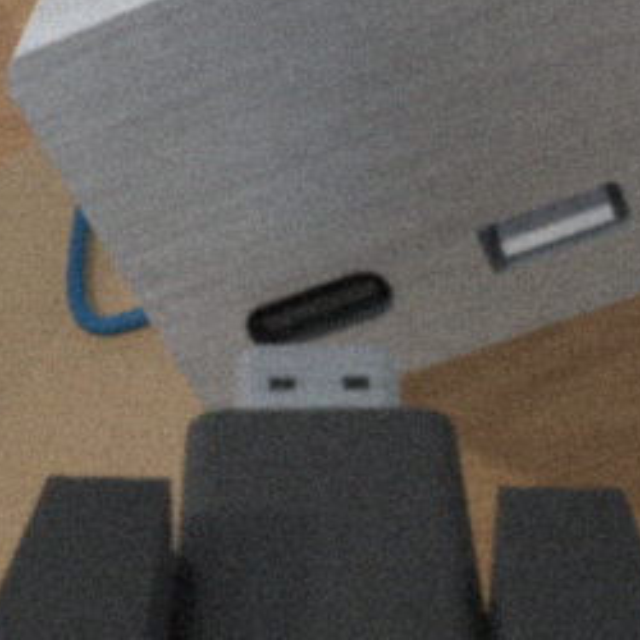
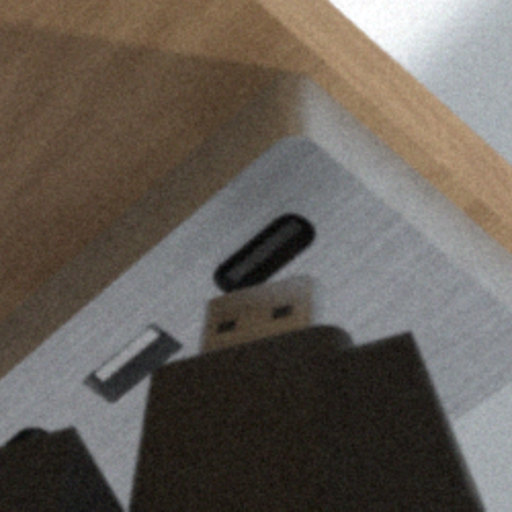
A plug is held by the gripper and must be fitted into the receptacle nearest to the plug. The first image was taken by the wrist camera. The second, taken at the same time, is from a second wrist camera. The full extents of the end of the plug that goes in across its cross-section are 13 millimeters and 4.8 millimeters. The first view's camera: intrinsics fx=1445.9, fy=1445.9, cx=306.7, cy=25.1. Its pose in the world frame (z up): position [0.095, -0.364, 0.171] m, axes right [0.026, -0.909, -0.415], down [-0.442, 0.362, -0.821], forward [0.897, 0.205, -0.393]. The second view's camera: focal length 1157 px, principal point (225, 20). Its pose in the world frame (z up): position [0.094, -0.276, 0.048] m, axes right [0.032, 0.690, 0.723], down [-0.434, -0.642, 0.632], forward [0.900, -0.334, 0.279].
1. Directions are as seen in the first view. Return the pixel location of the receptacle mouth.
(319, 311)
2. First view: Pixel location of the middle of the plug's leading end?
(316, 366)
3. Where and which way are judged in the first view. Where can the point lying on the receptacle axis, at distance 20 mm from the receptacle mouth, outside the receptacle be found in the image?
(314, 481)
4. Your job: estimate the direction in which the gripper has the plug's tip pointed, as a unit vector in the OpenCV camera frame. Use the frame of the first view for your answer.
[-0.02, -0.42, 0.91]
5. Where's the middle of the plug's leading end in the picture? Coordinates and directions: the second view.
(264, 301)
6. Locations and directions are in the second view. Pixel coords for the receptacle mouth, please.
(263, 256)
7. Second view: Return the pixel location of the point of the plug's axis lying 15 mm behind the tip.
(258, 414)
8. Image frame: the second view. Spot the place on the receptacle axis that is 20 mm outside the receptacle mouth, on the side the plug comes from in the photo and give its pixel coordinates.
(263, 390)
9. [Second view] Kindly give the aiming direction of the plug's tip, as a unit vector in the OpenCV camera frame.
[0.07, -0.47, 0.88]
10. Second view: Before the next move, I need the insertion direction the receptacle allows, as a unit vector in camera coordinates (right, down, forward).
[0.03, -0.43, 0.90]
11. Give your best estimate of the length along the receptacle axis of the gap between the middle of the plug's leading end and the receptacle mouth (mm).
7
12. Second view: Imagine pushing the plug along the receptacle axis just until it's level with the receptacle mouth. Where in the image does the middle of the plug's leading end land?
(264, 256)
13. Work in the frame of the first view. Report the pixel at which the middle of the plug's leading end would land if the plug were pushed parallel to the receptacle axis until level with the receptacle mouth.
(318, 310)
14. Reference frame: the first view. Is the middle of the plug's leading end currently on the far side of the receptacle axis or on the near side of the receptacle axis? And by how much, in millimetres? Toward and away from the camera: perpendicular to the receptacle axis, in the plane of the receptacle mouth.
0 mm
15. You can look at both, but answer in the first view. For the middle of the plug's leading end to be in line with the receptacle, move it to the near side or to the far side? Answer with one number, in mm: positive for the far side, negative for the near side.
0
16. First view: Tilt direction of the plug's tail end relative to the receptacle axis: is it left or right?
right
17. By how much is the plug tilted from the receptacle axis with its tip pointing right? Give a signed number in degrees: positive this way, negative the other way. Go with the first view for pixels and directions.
-2.6
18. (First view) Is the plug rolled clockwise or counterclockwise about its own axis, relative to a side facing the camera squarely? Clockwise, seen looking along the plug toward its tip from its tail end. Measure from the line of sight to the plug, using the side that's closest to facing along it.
clockwise
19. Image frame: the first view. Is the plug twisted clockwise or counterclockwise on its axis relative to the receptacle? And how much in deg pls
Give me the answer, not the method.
24.7 deg clockwise
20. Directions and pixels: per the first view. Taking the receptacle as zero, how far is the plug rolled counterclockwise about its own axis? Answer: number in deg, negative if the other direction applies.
-24.7
